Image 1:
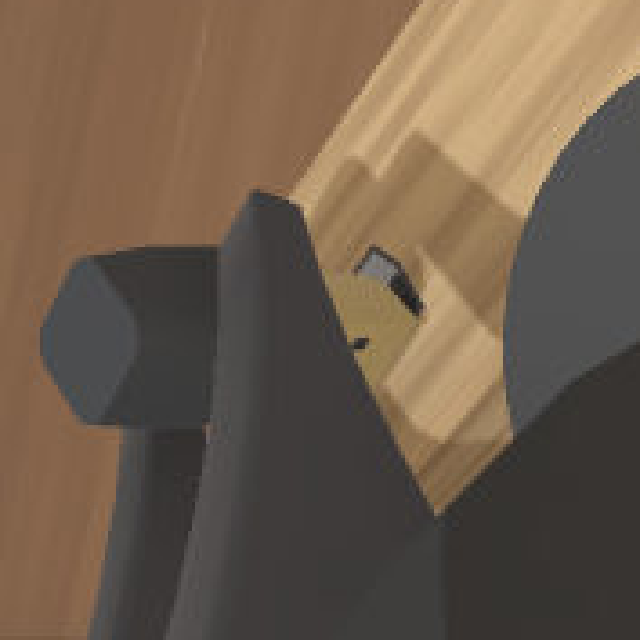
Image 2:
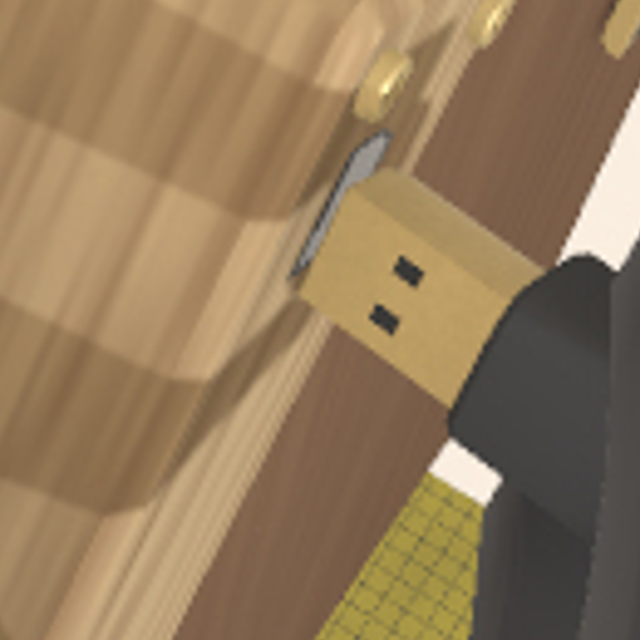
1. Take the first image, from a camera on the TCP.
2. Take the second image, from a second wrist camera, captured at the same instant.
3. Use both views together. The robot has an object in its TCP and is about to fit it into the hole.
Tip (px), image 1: (371, 327)
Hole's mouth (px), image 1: (373, 307)
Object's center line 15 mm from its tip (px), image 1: (240, 333)
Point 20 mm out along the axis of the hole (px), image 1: (180, 284)
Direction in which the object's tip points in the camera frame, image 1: [0.77, 0.03, 0.64]
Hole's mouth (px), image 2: (346, 196)
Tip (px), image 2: (353, 222)
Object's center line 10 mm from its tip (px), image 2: (486, 319)
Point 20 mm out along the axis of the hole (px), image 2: (630, 368)
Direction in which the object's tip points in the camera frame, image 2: [-0.79, -0.56, 0.24]
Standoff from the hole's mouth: 2 mm
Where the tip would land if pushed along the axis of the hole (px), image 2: (330, 208)
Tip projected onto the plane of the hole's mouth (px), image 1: (386, 329)
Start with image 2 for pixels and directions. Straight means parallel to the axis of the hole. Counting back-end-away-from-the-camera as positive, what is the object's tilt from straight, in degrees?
-8 degrees
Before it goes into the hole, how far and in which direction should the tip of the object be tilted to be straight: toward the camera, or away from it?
8° toward the camera
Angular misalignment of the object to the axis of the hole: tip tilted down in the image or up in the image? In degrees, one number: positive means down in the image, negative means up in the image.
-4
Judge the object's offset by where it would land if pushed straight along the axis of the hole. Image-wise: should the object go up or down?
Up
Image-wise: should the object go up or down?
Up
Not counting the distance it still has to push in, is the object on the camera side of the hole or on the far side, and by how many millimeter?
On the camera side, 2 mm.
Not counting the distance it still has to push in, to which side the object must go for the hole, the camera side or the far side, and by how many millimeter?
To the far side, 2 mm.
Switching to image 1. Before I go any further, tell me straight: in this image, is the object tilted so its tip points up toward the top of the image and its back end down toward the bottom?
Yes
